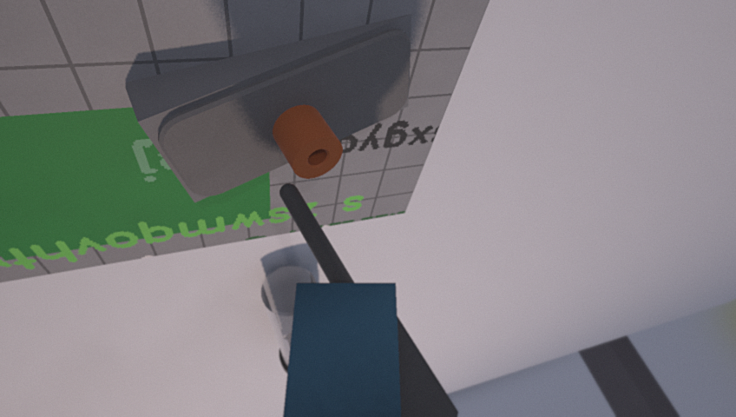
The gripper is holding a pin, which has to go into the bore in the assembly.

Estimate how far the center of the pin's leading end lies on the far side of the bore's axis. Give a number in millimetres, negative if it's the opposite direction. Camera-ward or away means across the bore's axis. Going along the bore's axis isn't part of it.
-4.4

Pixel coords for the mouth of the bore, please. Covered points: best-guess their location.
[318, 158]

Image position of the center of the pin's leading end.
[285, 186]

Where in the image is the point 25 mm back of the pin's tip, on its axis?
[330, 263]

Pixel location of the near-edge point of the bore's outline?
[315, 152]

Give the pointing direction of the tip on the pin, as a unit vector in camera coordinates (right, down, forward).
[-0.50, -0.72, 0.49]

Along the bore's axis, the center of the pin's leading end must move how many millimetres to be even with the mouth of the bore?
5.7 mm

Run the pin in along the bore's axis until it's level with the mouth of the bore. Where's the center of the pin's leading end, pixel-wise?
[276, 171]

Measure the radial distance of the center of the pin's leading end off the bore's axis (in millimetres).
11.9
